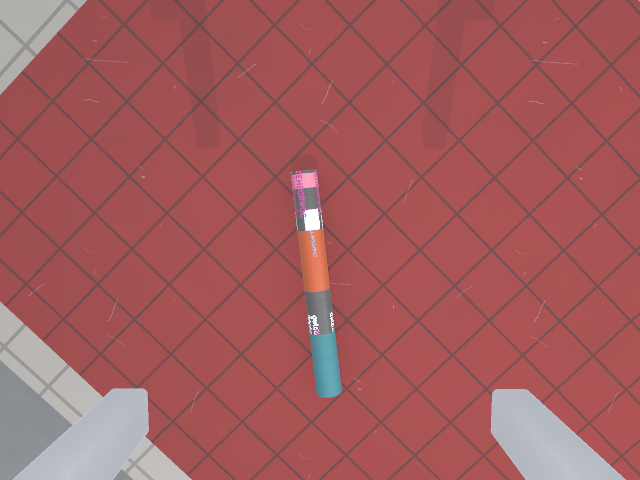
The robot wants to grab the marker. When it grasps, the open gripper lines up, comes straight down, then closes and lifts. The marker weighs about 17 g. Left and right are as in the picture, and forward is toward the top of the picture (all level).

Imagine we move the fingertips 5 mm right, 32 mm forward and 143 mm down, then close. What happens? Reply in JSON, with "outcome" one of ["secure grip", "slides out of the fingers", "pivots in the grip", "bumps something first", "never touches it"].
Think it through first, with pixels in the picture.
Open fingertips: [243, 251] and [410, 251]
Their height above the table: 7 mm
Way in: clear.
The fingers overlap it by 10 mm from their tips.
Width at the pads: 15 mm
Once gripped, the pads press on it head-on.
Weight: about 17 g
Center of mass: [316, 284], 21 mm horizontally from the middle of where it's gripped
The pads can hold that.
Answer: {"outcome": "secure grip"}

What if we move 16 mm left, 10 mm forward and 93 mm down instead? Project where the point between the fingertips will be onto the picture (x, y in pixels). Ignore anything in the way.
[289, 305]

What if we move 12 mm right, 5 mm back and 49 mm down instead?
[348, 365]
